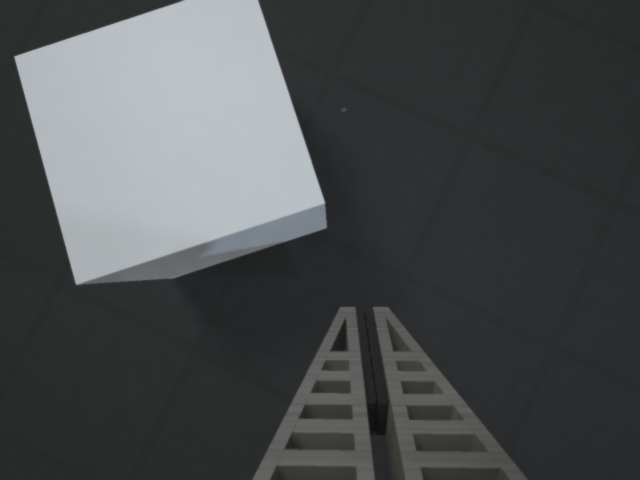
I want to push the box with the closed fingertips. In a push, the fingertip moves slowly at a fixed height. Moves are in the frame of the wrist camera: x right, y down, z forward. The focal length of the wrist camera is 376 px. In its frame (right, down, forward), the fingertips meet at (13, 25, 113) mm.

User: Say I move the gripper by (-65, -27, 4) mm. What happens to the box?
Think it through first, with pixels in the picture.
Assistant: The push goes from (363, 321) to (152, 231).
In the picture, it goes mostly left.
The center of mass is at (203, 160).
The push's line passes below the center of mass.
Pushing left, below the center of mass, turns it clockwise.
Answer: It slides, and turns clockwise by about 30° (seen from above).
